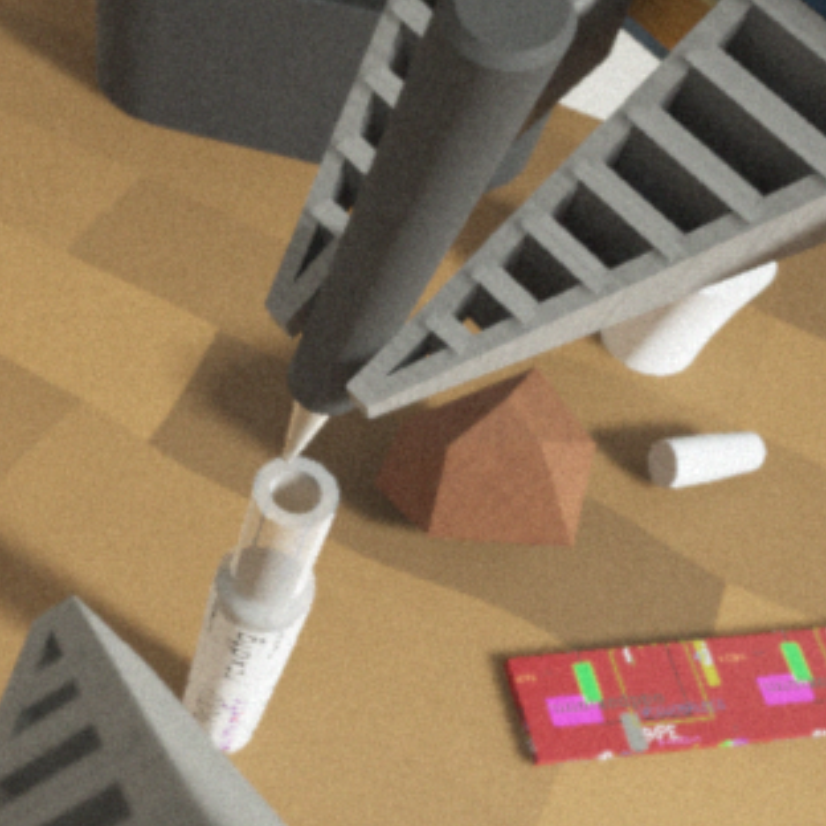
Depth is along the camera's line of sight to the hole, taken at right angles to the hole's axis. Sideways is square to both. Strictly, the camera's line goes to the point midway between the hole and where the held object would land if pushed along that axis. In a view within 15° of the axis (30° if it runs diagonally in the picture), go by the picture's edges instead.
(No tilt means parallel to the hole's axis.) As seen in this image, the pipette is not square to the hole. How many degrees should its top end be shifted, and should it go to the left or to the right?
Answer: 3.8 degrees, to the left
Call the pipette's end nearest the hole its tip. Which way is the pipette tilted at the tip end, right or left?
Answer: Left
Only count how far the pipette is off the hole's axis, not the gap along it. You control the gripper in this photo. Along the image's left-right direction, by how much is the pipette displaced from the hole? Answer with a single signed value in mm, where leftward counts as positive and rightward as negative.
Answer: +3.3 mm
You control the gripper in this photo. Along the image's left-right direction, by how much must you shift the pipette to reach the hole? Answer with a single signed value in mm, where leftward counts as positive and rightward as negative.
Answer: -3.3 mm
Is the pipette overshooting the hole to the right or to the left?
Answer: left
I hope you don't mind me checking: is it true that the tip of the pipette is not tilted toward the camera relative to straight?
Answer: Yes
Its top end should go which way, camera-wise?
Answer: Away from the camera.
